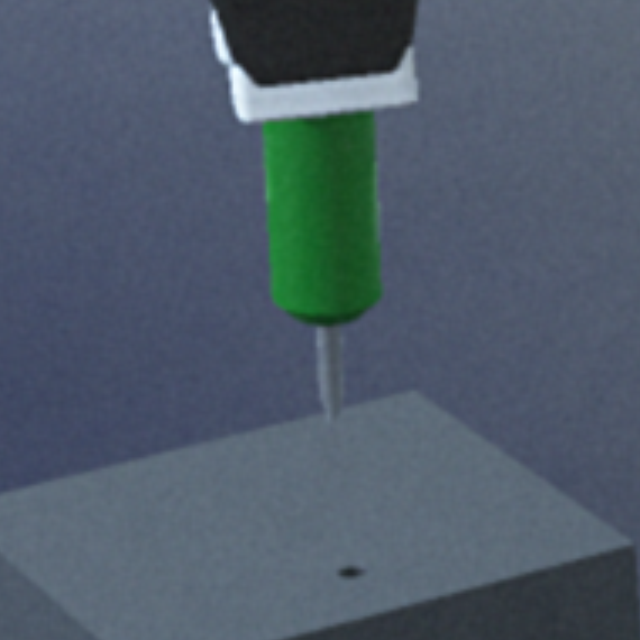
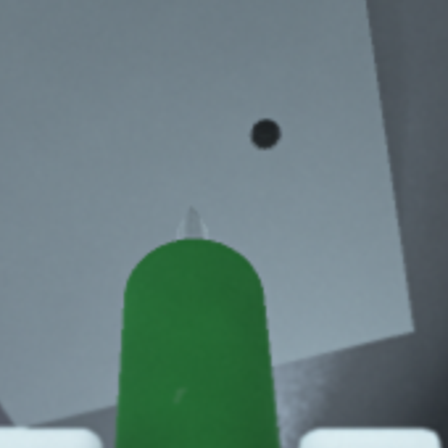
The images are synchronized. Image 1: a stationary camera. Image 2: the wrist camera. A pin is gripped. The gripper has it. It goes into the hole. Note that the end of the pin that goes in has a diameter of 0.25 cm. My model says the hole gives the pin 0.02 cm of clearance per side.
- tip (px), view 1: (333, 428)
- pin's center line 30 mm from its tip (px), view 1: (320, 152)
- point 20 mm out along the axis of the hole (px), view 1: (333, 391)
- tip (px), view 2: (191, 208)
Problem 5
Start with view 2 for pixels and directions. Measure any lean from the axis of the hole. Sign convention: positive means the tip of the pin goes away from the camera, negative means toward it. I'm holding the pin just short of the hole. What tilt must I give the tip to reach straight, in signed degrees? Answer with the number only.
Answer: -3.0
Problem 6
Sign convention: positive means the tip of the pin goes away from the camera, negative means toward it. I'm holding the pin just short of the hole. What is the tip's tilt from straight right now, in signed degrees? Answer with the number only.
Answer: 3.0
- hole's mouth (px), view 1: (352, 571)
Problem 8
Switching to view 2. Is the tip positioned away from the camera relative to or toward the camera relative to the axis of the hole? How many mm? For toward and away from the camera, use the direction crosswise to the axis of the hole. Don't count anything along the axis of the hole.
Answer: toward, 1 mm
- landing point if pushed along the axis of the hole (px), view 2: (192, 132)
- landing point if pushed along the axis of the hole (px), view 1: (345, 544)
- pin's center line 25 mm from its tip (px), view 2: (196, 388)
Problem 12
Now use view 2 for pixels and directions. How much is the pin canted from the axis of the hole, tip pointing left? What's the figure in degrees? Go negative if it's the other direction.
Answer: 1.3
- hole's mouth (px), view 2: (265, 134)
